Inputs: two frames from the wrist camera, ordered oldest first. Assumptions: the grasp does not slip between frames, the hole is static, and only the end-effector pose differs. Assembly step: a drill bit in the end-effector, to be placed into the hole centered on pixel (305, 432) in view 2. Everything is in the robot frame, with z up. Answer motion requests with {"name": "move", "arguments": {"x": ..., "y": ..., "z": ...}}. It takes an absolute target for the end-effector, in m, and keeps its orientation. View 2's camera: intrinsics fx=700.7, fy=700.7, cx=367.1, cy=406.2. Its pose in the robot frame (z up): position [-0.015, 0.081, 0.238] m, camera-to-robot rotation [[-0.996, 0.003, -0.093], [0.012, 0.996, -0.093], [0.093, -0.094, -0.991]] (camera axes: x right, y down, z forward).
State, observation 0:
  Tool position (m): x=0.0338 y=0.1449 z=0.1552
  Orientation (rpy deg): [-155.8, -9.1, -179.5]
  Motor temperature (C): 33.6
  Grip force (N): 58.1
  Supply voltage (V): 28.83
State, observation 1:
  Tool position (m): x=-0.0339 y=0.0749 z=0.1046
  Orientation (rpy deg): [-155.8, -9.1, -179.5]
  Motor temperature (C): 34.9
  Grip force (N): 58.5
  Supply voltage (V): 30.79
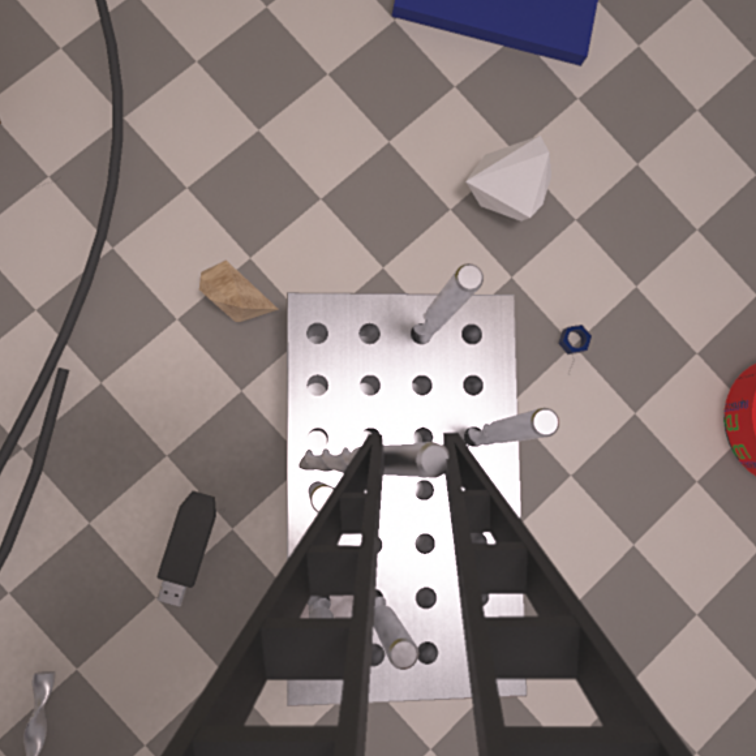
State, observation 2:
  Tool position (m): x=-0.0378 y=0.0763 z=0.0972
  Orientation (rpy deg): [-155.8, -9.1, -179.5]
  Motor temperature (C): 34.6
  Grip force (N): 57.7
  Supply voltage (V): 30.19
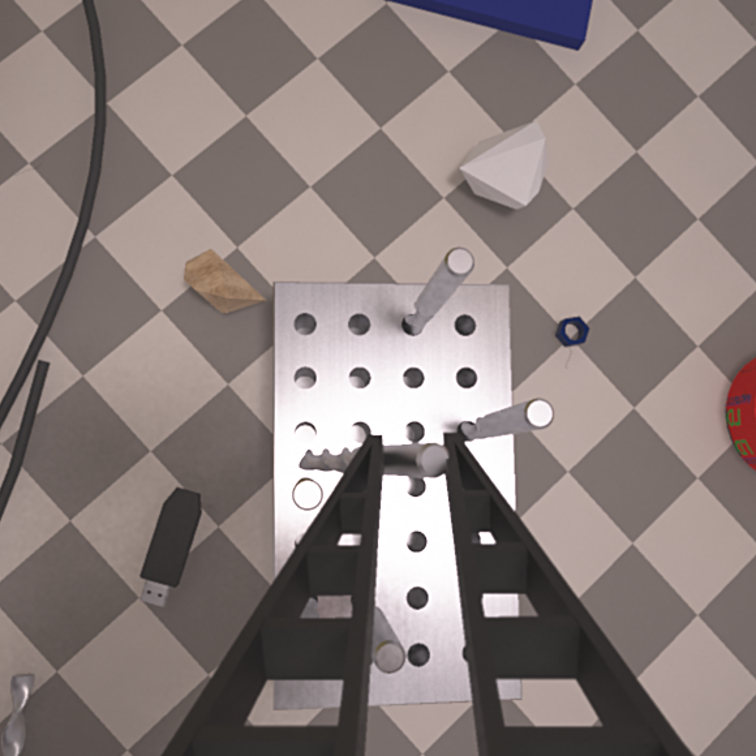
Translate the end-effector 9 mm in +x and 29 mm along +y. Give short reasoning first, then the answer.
Now at x=-0.0378 y=0.0763 z=0.0972
Move by x=0.0090 y=0.0290 z=0.0000
x: -0.0378 + 0.0090 = -0.0288
y: 0.0763 + 0.0290 = 0.1053
z: 0.0972 + 0.0000 = 0.0972
=> {"name": "move", "arguments": {"x": -0.0288, "y": 0.1053, "z": 0.0972}}
